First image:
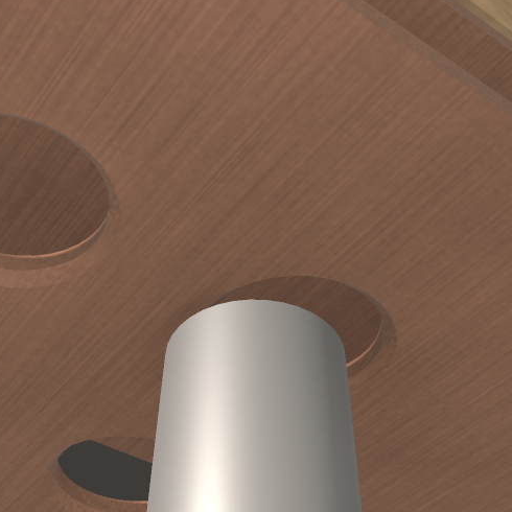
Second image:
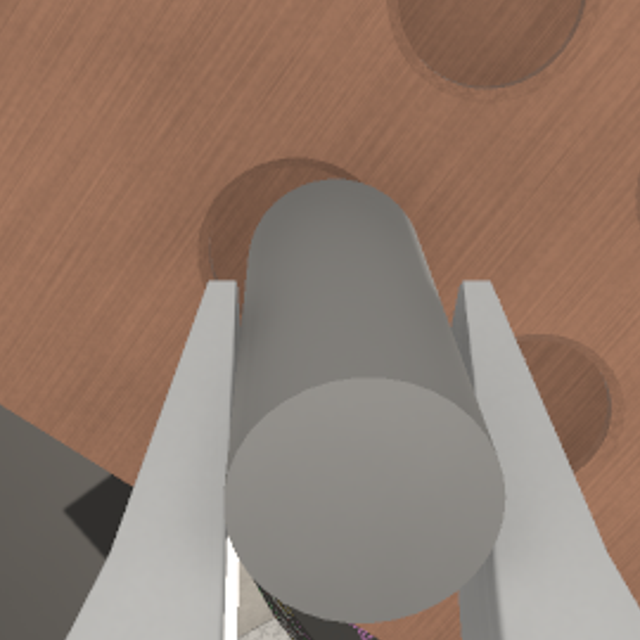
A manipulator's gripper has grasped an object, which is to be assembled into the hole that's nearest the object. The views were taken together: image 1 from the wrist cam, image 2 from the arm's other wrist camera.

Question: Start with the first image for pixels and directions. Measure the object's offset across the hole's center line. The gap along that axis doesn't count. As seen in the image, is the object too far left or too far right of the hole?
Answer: Too far left
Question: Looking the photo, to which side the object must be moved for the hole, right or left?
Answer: Right
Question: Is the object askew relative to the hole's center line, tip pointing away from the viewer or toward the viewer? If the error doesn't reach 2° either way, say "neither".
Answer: neither
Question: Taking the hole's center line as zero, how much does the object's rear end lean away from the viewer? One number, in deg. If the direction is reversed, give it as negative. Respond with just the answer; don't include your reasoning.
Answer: -1
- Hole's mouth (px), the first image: (294, 346)
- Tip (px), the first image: (255, 361)
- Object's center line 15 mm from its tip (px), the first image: (254, 482)
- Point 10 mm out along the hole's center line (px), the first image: (298, 420)
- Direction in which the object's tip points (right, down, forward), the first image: [0.01, -0.57, 0.82]
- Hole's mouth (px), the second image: (295, 255)
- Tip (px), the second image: (334, 263)
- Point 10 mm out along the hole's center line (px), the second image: (295, 280)
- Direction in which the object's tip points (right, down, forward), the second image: [-0.01, -0.39, 0.92]
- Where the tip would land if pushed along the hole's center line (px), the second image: (333, 258)
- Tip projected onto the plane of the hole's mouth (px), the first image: (255, 344)
